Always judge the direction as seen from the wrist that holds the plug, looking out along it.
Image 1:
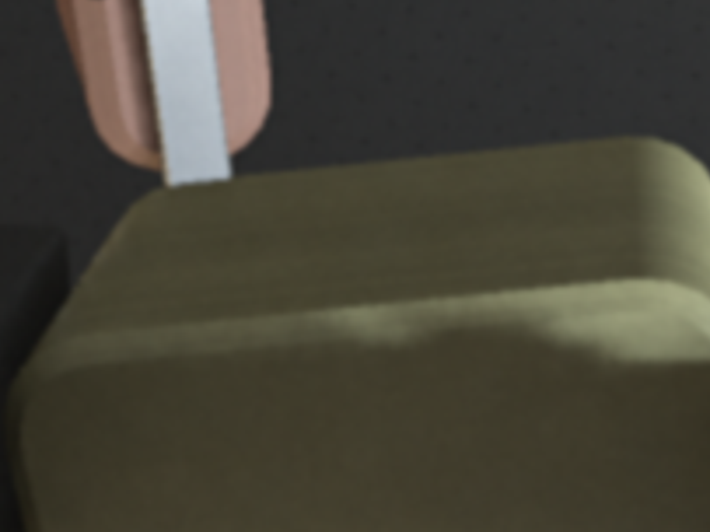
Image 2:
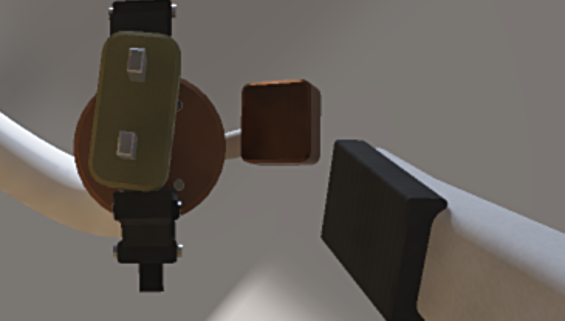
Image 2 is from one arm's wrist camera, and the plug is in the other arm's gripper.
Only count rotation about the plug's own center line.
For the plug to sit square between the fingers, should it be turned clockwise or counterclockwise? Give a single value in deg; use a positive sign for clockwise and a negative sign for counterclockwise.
8
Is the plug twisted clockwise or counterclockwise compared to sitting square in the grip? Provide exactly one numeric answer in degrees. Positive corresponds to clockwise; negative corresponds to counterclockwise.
-8
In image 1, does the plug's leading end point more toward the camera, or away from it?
Away
